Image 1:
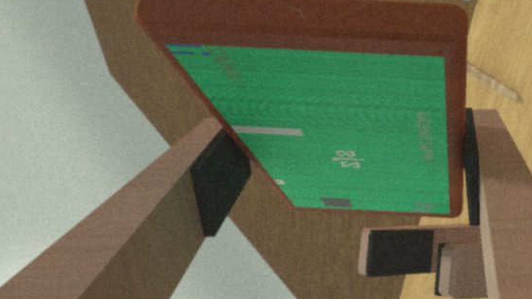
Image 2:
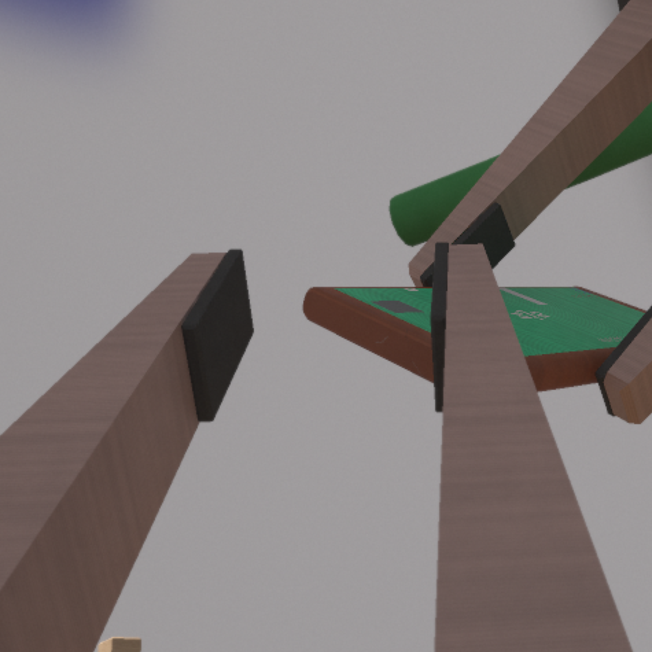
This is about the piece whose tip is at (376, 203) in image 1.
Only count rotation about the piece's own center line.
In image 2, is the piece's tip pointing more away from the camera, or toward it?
Toward
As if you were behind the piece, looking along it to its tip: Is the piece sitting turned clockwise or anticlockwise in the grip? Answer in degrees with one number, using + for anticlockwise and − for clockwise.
-5
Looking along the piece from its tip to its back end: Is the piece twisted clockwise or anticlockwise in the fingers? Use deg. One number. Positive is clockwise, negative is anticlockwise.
-5
